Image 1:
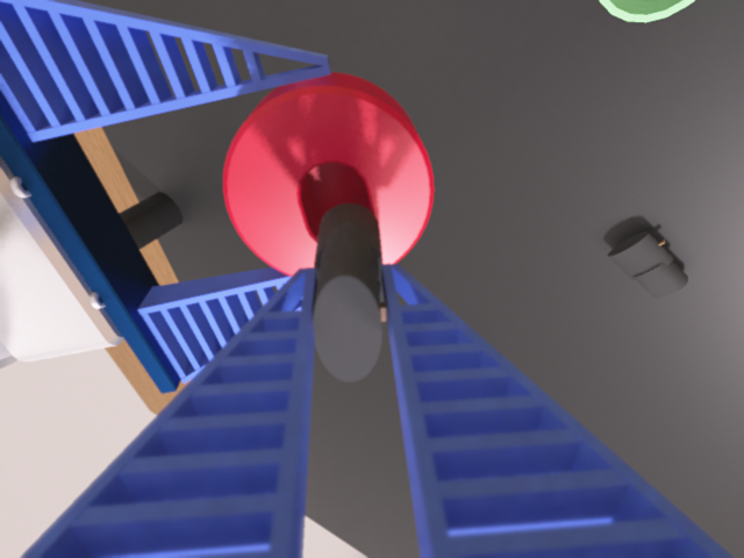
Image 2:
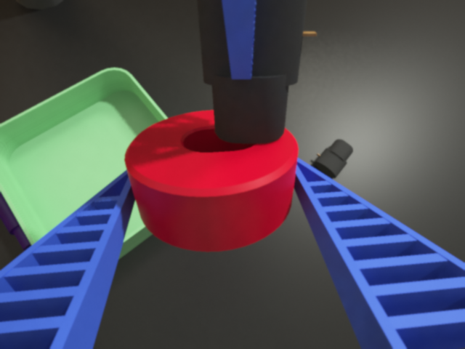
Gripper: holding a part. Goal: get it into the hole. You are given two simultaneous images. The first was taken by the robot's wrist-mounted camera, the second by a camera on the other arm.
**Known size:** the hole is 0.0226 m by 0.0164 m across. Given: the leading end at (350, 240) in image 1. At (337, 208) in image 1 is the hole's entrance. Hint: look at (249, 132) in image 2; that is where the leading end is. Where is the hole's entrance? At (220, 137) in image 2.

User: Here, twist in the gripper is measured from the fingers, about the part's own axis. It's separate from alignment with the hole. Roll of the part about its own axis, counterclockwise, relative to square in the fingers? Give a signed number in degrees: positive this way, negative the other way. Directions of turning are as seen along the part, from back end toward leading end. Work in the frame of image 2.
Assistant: 0
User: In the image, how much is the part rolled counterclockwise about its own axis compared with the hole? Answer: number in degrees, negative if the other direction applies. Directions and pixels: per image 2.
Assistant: -10
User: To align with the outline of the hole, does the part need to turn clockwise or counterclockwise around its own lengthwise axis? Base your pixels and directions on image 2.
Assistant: Counterclockwise
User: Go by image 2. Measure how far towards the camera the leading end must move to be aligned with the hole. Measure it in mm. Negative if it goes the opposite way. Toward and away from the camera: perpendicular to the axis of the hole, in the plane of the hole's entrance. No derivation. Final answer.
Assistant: +2.1
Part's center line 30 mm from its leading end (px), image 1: (348, 313)
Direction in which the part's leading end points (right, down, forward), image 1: [-0.03, -0.56, 0.83]
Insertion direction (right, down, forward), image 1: [-0.05, -0.55, 0.83]
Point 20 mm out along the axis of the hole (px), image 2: (216, 68)
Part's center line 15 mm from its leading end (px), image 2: (250, 83)
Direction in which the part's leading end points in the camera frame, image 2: [0.02, 0.81, 0.58]
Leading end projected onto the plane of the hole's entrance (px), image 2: (249, 133)
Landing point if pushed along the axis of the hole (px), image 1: (350, 239)
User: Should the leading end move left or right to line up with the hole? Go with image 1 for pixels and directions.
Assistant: Left
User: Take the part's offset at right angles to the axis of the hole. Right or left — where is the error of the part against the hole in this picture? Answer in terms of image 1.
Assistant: Right
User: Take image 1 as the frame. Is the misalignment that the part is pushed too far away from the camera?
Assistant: Yes
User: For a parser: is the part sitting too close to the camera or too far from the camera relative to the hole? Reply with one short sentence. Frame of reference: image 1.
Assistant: It is too far from the camera.
